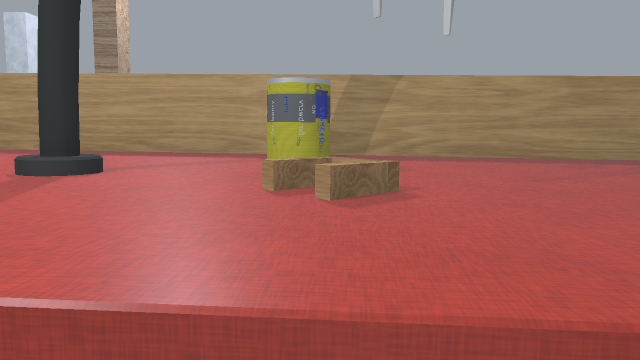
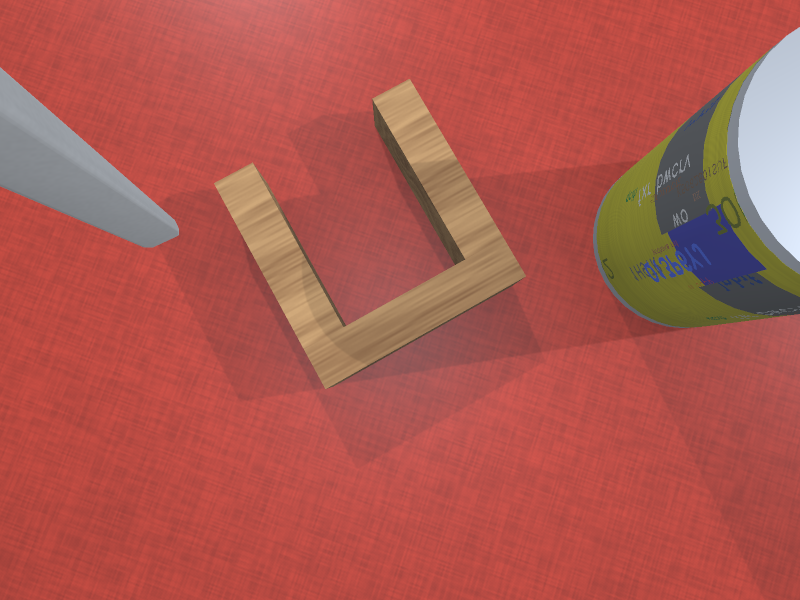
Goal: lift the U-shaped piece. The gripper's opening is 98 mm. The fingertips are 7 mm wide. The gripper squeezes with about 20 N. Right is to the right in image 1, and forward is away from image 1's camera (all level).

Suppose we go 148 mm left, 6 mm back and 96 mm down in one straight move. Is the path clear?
Yes.
